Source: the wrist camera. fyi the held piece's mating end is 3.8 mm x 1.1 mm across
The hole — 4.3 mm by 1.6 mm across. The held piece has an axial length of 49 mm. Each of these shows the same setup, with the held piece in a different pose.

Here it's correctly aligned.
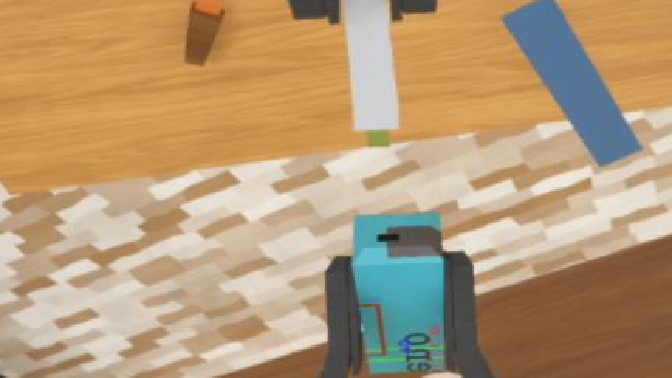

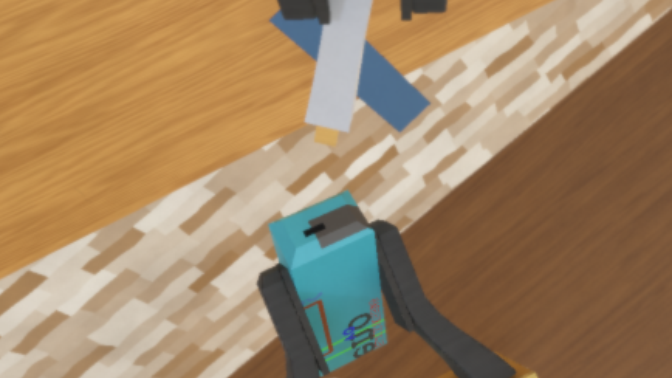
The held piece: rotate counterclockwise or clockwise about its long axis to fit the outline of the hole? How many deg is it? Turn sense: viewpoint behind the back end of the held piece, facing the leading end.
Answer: 36° counterclockwise
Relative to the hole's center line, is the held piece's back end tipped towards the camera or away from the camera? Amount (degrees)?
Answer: 3° towards

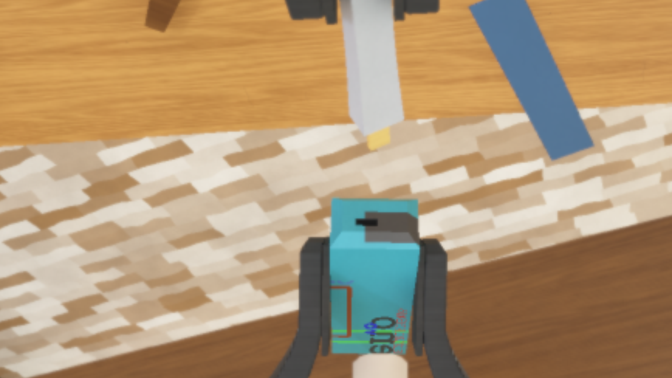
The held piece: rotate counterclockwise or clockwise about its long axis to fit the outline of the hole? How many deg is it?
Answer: 27° clockwise
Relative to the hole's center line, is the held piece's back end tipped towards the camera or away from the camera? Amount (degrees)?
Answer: 2° away
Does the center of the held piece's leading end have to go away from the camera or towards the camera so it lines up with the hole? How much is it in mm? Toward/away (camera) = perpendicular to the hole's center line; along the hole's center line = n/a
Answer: 2.1 mm away

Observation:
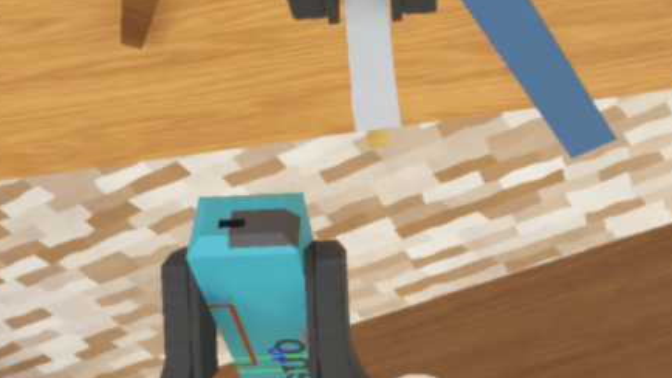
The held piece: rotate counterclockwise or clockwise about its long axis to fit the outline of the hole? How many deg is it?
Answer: 8° clockwise
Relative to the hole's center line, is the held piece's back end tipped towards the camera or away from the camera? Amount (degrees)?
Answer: 0°
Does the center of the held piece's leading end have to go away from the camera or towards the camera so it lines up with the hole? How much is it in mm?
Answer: 8.0 mm towards

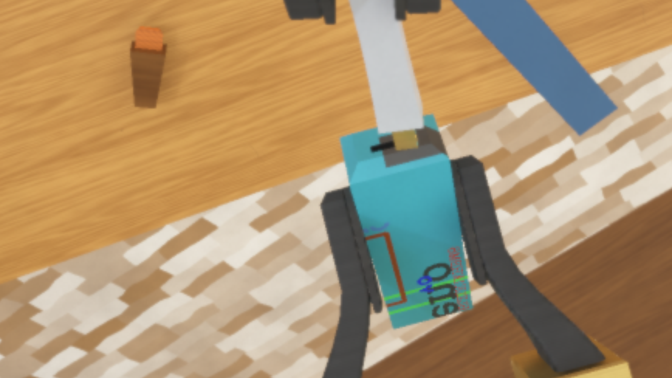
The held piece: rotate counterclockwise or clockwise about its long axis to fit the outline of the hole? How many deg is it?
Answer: 10° counterclockwise
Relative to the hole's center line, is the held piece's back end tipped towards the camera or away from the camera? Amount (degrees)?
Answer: 1° towards
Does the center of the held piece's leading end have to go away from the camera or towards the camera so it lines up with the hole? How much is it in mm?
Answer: 3.7 mm away

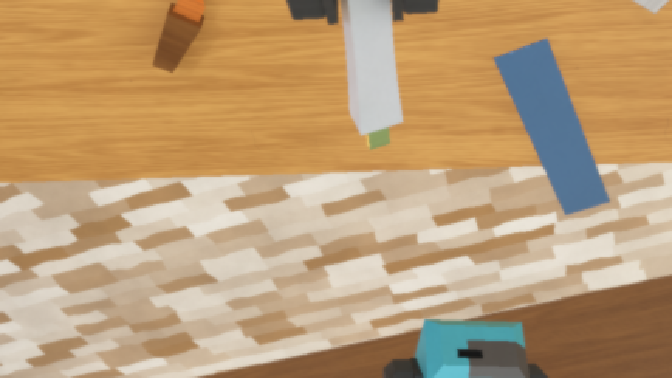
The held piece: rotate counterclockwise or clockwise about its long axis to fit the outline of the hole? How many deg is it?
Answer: 20° clockwise
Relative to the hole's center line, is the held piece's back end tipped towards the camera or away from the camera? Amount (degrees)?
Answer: 2° towards
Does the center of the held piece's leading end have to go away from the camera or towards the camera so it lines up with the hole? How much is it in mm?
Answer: 21.4 mm towards

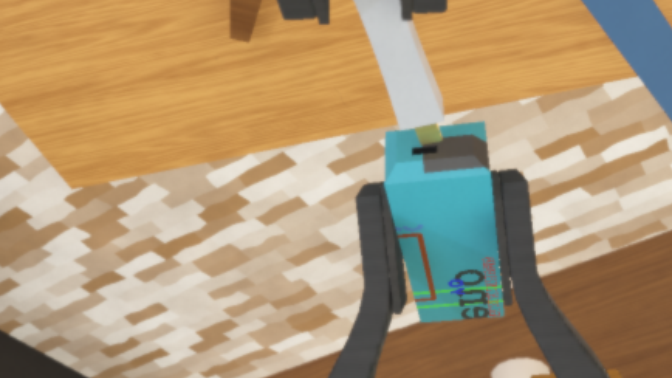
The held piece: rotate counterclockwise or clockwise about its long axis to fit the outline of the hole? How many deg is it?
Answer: 1° clockwise
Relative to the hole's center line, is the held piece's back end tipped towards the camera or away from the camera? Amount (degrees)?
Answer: 1° away
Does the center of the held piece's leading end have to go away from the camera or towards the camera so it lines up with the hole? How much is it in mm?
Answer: 1.0 mm towards

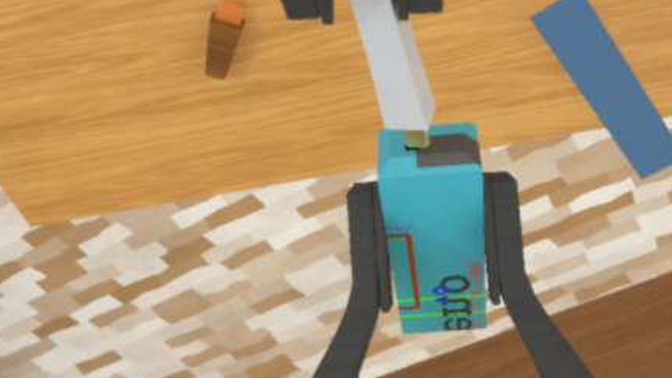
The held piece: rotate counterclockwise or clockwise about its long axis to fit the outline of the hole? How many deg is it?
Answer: 17° counterclockwise
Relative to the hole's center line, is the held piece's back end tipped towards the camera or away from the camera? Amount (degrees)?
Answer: 3° towards
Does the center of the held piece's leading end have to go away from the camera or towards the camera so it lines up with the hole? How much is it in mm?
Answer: 1.5 mm away
